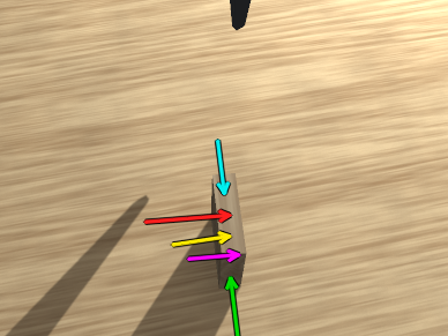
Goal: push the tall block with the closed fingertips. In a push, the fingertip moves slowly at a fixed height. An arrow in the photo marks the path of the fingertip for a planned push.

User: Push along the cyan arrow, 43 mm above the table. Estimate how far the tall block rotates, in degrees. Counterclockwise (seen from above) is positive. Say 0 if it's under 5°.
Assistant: 0
